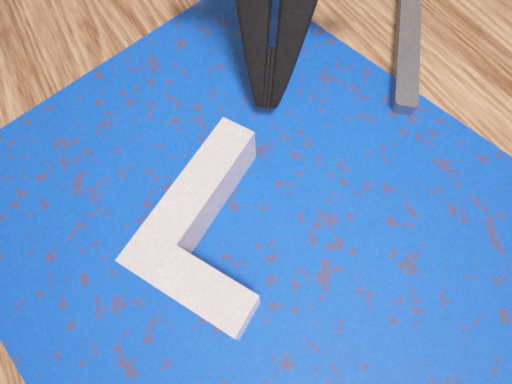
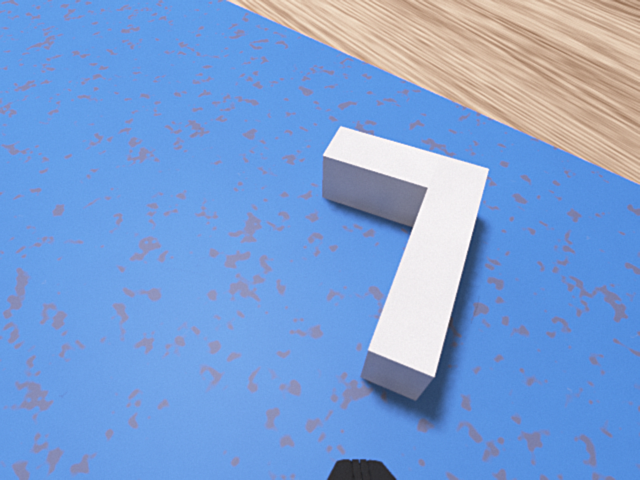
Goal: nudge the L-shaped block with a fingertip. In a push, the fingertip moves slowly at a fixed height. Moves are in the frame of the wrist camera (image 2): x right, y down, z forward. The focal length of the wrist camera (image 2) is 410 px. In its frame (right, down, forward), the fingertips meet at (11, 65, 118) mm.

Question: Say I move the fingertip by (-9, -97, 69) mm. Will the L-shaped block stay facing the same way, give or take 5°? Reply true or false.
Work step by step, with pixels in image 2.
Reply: The push goes from (358, 465) to (325, 169).
In image 2, it goes mostly up.
The center of mass is at (410, 233).
The push's line passes left of the center of mass.
Pushing up, left of the center of mass, turns it clockwise.
Answer: false

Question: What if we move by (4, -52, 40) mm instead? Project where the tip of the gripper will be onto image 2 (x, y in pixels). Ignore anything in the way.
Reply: (360, 271)

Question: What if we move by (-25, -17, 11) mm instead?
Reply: (276, 392)
